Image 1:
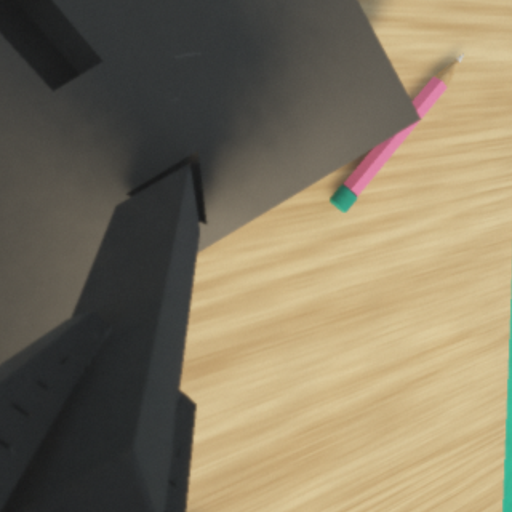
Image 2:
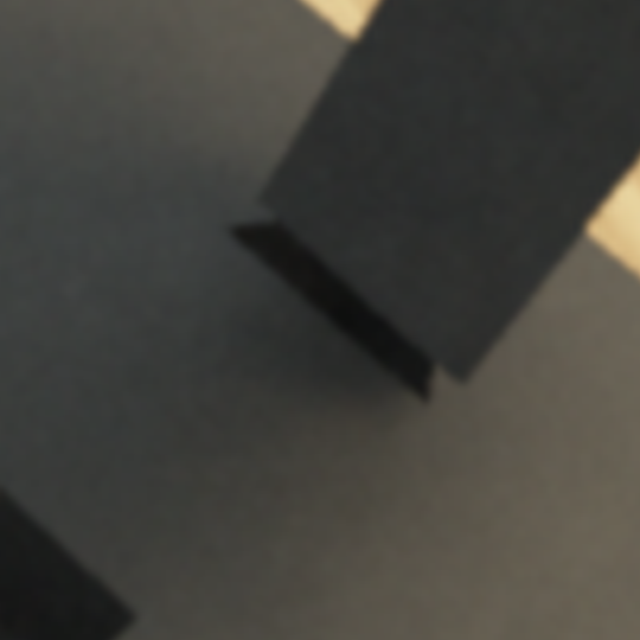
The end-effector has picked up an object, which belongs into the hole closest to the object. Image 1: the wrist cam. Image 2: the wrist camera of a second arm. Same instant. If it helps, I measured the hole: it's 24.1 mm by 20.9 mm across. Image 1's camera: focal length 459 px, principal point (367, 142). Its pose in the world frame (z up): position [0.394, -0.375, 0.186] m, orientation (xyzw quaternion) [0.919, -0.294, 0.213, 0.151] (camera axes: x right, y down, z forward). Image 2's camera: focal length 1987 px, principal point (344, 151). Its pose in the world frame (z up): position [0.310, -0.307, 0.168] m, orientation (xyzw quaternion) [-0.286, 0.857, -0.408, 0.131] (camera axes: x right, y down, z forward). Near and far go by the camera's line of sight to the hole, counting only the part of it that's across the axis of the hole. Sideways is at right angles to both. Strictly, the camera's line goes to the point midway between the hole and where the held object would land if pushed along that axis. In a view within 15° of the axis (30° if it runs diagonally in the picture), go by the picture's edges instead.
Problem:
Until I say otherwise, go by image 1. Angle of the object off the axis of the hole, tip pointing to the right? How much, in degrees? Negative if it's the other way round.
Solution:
-6
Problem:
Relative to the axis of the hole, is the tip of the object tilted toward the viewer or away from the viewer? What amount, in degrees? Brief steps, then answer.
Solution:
If it were straight, the object would be seen about 29° from end-on
It's seen about 36° from end-on
Its rear end leans 36 - 29 = 7° away from the viewer, so its tip points toward the viewer
So: toward, 7°
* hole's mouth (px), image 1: (177, 190)
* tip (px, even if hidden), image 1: (169, 199)
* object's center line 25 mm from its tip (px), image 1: (154, 262)
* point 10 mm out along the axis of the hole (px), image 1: (170, 207)
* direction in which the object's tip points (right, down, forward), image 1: [-0.23, -0.48, 0.85]
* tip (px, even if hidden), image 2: (398, 259)
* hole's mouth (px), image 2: (370, 272)
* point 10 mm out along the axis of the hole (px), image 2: (406, 208)
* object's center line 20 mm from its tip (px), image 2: (502, 111)
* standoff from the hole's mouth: 4.0 mm
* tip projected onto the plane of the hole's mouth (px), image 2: (384, 284)
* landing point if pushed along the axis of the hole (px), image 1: (172, 193)
